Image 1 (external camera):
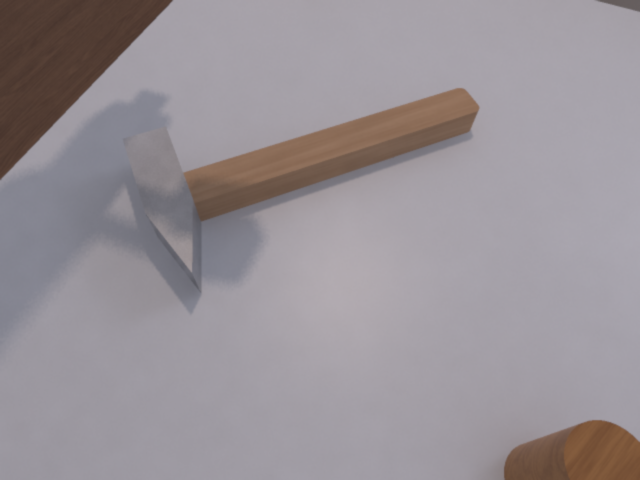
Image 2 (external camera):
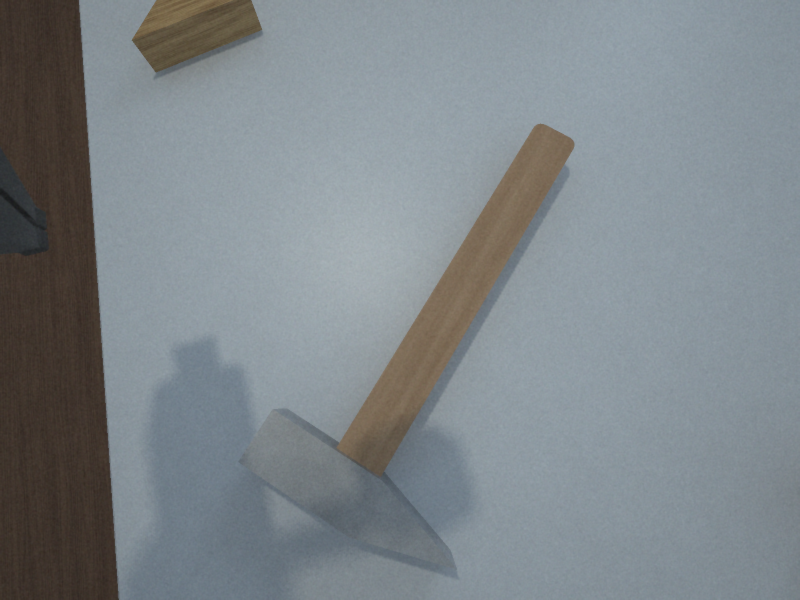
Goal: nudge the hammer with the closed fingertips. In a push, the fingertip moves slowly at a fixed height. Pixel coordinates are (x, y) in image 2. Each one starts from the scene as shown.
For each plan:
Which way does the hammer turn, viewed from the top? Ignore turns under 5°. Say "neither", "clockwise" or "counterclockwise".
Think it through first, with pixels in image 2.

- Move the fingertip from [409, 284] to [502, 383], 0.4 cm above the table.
Center of mass: [353, 458]
Looking along the push, its line passes 9.1 cm left of the center of mass.
Pushing on the left turns it clockwise.
Answer: clockwise

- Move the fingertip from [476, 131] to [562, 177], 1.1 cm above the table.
Center of mass: [353, 458]
Looking along the push, its line passes 21.3 cm left of the center of mass.
Pushing on the left turns it clockwise.
Answer: clockwise

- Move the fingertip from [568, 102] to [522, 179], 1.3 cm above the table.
Center of mass: [353, 458]
The line of the push goes through the center of mass.
That leaves almost no lever to turn it.
Answer: neither
